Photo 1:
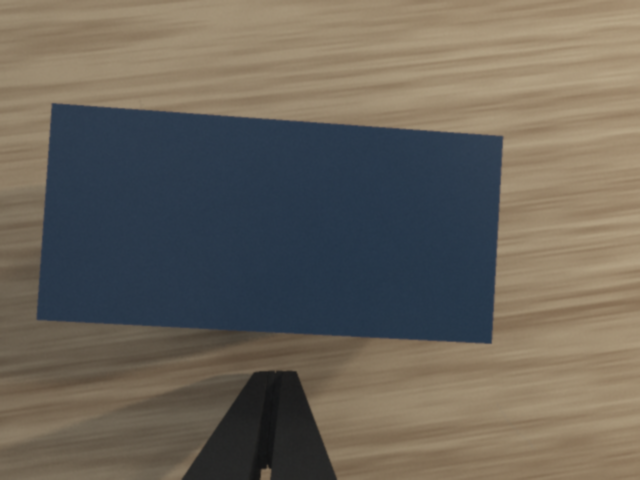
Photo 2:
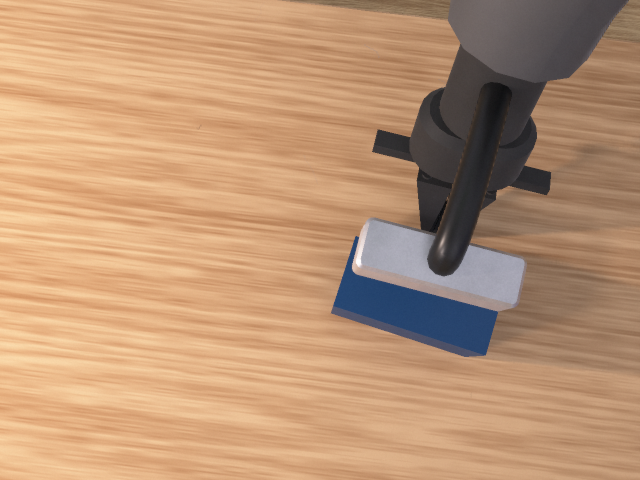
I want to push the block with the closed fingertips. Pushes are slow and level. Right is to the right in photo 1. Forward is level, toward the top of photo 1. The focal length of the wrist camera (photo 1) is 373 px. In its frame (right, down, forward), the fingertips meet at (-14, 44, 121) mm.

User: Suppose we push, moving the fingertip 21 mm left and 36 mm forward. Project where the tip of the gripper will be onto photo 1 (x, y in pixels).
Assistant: (209, 264)

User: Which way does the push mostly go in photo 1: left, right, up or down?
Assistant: up

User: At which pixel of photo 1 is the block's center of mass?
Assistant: (284, 230)

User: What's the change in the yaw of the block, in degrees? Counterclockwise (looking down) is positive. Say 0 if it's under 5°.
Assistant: -15

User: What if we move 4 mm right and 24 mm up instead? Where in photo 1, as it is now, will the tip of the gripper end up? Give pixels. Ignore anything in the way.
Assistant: (284, 410)
